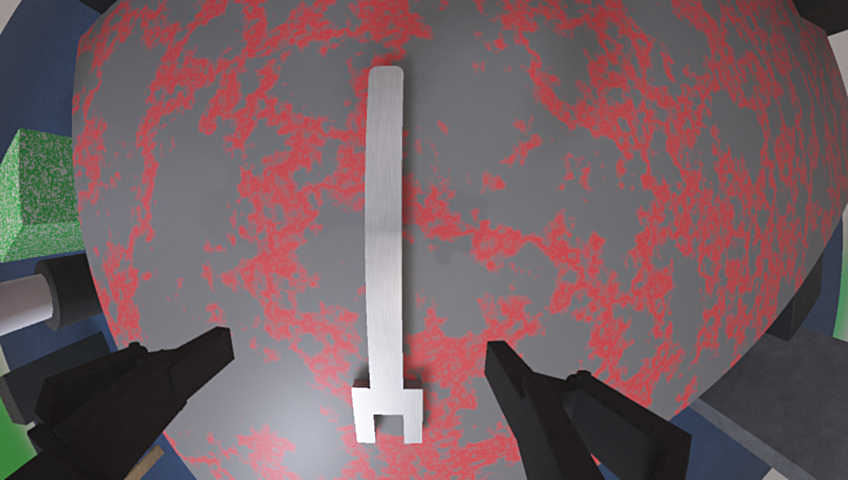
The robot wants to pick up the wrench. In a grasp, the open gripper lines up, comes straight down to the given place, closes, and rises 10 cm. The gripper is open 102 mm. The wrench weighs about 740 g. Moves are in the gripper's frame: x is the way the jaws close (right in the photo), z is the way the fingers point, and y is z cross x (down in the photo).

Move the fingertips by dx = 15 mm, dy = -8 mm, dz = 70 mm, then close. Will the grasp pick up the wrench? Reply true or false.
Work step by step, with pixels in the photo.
Open fingertips: (311, 289) and (483, 293)
Their height above the table: 31 mm
Way in: clear.
Between the pads: nothing. They close 17 mm short of it.
Answer: false

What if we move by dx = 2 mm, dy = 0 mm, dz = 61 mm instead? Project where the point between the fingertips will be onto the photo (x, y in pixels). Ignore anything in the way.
(372, 309)

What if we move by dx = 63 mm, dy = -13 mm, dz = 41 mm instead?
(492, 297)

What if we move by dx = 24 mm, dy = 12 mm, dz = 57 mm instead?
(412, 333)

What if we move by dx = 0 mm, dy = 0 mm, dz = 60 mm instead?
(369, 309)

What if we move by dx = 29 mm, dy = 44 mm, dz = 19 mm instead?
(423, 420)

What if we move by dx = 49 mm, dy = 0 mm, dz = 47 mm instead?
(460, 318)

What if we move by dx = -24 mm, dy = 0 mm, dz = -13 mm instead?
(278, 366)

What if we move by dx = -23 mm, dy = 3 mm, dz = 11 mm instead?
(301, 347)
